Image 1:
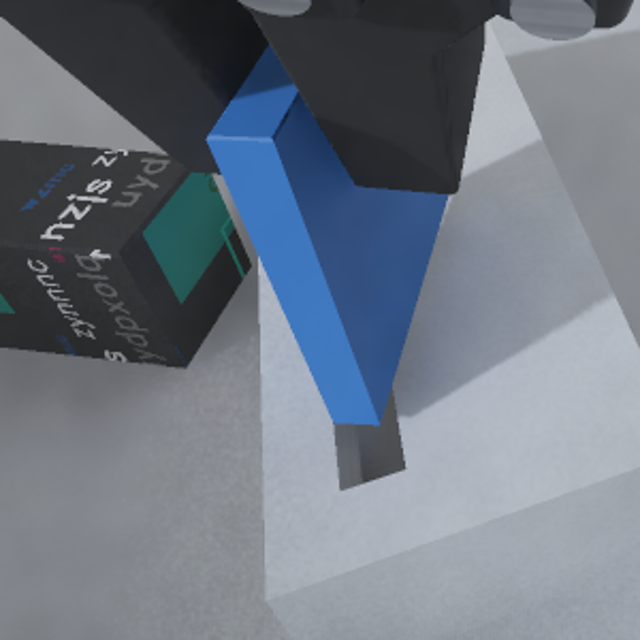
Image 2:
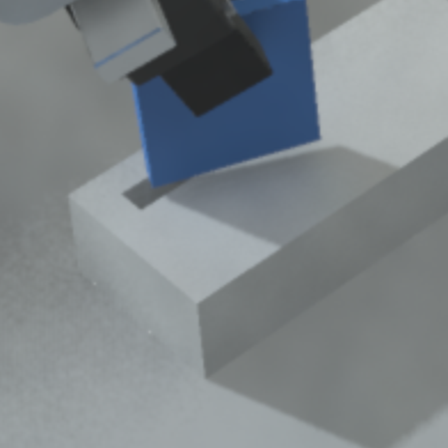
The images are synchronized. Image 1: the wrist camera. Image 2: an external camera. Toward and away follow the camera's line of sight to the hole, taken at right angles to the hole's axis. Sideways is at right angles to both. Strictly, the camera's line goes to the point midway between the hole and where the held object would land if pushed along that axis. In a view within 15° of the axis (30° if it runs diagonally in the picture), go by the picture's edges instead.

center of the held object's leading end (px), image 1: [401, 286]
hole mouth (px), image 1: [354, 336]
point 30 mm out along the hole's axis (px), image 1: [287, 144]
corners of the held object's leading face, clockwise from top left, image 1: [417, 180], [453, 182], [380, 426], [333, 423]
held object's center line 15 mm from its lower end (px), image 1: [378, 202]
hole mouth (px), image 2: [202, 157]
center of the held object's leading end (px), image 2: [234, 156]
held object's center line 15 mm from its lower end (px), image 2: [227, 105]
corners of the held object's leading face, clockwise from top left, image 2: [146, 172], [313, 124], [321, 140], [153, 188]
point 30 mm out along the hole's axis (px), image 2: [191, 51]
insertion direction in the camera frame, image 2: [-0.01, 0.73, 0.69]
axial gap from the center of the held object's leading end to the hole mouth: 2.5 mm
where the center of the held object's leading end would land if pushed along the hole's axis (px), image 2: [235, 164]
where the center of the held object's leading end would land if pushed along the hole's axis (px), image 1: [405, 299]

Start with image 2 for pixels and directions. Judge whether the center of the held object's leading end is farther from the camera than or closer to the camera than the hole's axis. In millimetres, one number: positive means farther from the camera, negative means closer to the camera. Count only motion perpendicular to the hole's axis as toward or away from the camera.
-3.3

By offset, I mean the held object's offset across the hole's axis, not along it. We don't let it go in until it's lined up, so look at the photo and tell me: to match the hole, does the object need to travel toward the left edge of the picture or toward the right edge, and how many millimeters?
Toward the left edge, 6.7 mm

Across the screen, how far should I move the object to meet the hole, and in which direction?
6.7 mm to the left

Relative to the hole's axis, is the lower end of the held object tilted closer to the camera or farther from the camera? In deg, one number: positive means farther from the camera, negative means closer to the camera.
1.4

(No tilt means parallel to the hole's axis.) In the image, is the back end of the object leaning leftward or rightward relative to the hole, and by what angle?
Leftward, 2.0°

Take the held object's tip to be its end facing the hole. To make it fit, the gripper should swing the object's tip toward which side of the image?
Left

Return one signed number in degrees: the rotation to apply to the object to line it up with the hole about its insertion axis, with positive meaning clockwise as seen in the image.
-23.4

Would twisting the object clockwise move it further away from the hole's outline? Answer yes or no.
Yes

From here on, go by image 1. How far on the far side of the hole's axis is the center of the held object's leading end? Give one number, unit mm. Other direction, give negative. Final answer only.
2.8

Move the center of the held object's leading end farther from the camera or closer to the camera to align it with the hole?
closer
